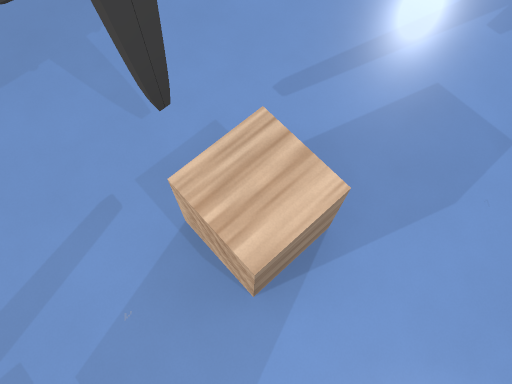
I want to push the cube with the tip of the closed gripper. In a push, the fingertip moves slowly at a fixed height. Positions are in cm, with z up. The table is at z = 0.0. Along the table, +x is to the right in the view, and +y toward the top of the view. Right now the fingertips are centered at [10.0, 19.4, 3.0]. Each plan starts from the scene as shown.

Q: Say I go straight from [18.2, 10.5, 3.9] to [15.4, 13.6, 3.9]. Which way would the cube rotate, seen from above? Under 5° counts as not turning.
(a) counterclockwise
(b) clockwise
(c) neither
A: c

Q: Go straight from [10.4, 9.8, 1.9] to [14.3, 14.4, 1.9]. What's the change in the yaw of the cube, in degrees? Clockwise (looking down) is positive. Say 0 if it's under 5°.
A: 0

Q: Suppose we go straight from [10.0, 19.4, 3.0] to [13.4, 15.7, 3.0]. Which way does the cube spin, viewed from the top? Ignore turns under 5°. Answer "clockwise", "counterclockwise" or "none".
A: none
